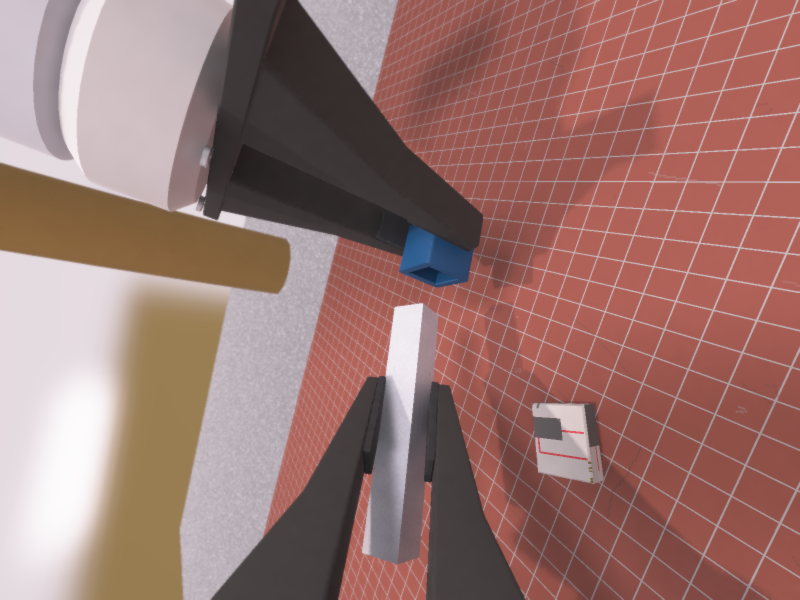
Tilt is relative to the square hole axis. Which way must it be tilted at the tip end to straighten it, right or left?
right
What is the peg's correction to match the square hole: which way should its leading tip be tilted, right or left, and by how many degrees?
Right, 6 degrees
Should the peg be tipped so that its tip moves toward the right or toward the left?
Its tip should move toward the right.
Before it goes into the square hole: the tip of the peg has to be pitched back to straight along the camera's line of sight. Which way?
Toward the lens
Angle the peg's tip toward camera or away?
toward
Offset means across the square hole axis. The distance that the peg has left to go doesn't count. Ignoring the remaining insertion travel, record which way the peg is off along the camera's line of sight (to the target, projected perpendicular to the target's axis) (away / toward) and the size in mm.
Away, 6 mm
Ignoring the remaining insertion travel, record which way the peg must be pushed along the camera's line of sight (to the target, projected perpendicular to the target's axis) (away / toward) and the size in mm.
Toward, 6 mm
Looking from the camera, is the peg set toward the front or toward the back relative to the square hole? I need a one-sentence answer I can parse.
It is set toward the back.
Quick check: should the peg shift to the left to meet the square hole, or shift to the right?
It should shift to the right.
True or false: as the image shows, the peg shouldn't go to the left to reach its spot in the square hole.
True
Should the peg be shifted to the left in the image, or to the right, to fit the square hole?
It should be shifted to the right.
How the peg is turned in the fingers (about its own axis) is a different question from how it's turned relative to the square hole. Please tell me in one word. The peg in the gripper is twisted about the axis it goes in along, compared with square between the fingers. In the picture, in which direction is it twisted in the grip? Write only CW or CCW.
CCW
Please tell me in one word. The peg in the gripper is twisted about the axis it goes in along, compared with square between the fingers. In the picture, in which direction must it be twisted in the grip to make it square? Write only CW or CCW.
CW
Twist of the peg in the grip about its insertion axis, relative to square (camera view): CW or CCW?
CCW
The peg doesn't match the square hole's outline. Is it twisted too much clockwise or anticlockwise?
clockwise
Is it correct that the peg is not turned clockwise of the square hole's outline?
No
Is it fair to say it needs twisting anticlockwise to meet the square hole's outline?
Yes
